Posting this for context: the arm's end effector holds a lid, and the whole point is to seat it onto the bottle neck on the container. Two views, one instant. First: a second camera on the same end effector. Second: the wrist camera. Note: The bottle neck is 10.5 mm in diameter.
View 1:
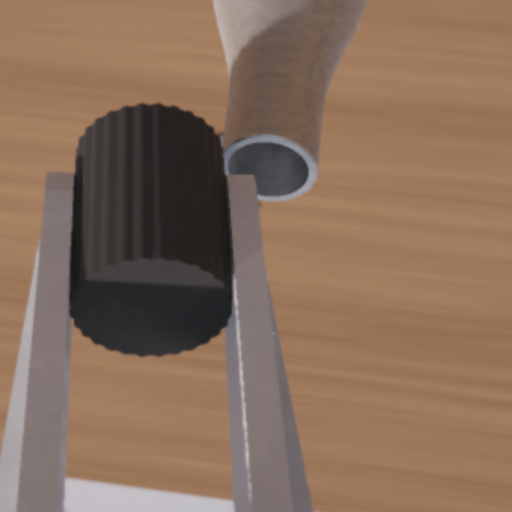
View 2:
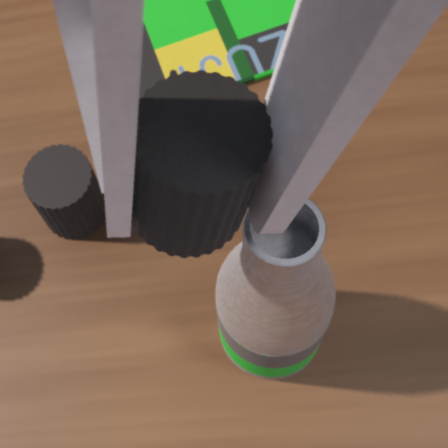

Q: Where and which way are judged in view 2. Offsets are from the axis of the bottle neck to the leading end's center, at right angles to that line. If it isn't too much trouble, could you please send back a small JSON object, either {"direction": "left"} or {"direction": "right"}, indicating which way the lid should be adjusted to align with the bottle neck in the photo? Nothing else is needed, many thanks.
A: {"direction": "right"}
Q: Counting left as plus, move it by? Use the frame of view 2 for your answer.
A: -12.6 mm
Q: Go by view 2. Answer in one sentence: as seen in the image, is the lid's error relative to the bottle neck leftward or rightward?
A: Its error is leftward.
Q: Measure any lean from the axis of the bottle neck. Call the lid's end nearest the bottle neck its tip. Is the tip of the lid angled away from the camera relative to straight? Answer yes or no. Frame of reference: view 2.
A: no
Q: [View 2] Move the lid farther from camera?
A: No
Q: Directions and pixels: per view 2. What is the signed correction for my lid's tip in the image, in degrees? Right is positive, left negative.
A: 9°
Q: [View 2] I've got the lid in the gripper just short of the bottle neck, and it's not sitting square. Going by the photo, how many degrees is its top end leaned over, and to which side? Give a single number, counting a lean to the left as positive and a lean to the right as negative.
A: -9°
